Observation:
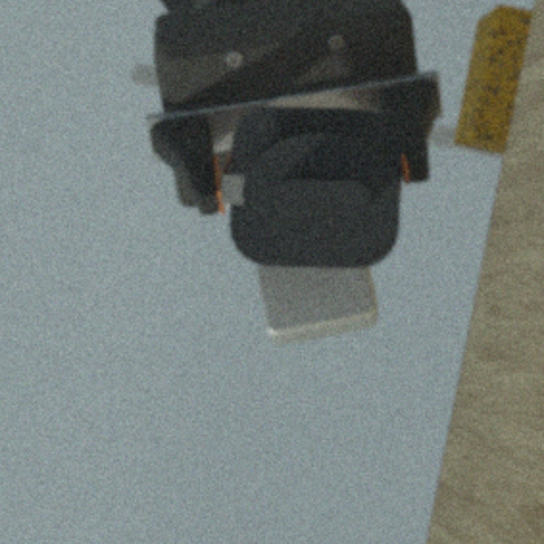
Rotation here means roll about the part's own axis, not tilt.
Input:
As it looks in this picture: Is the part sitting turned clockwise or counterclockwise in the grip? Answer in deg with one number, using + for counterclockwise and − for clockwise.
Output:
-10

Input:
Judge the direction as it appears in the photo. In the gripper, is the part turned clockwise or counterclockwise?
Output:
Clockwise

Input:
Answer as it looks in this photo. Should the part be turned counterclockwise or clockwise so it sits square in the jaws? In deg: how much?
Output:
Counterclockwise, 10 deg
